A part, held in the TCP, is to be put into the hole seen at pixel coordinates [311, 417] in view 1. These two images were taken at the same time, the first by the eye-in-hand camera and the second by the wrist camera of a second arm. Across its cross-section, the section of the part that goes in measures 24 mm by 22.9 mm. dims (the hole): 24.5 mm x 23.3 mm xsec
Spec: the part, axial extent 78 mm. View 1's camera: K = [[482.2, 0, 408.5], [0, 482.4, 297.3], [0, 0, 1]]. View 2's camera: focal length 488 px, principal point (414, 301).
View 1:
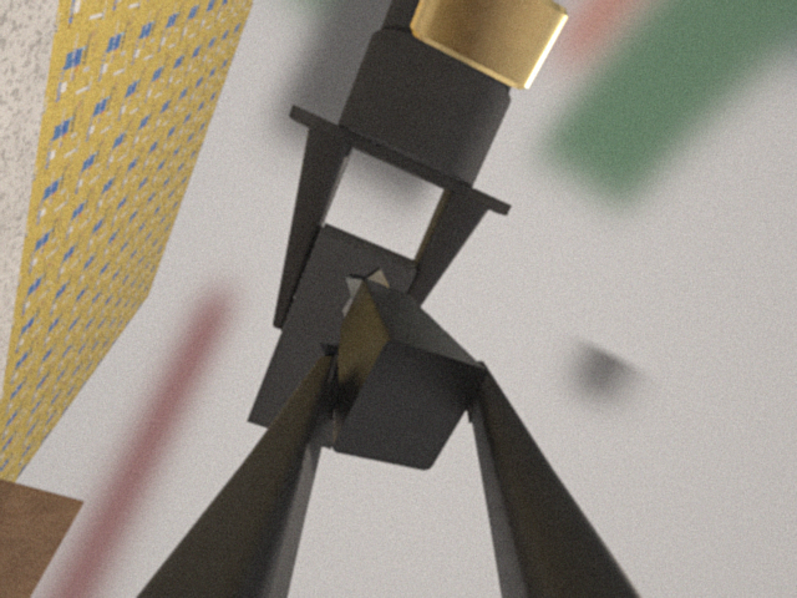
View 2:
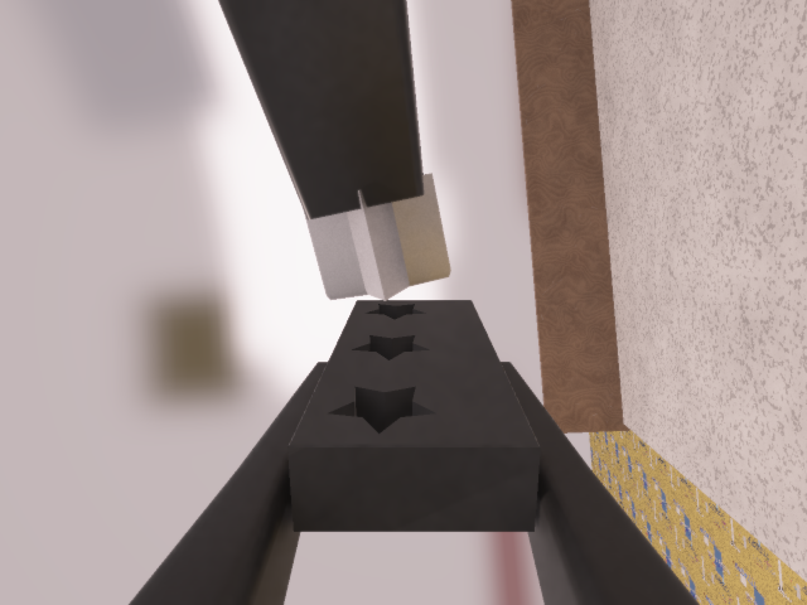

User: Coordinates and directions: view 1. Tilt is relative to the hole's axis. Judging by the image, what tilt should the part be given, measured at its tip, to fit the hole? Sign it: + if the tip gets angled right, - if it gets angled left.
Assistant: 12°

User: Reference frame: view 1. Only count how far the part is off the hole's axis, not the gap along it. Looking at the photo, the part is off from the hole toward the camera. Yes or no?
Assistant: Yes

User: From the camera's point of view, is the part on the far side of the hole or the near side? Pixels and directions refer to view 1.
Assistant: The near side

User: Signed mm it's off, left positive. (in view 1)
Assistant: -14 mm

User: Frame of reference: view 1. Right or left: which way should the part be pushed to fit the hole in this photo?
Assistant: It should be pushed to the left.

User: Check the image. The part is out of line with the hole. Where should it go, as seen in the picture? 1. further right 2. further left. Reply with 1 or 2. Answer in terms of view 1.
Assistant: 2
